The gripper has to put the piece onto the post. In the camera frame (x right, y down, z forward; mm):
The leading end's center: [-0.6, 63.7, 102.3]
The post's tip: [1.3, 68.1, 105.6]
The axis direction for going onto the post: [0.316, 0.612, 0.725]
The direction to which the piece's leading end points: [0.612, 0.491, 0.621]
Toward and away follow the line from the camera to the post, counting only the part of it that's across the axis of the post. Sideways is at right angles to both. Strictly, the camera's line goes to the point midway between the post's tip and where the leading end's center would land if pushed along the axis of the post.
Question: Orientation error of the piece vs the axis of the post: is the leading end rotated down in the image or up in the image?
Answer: Up

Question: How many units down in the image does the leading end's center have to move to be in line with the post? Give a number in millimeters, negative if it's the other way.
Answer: 1

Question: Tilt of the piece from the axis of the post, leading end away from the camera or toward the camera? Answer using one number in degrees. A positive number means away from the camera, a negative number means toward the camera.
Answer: -17
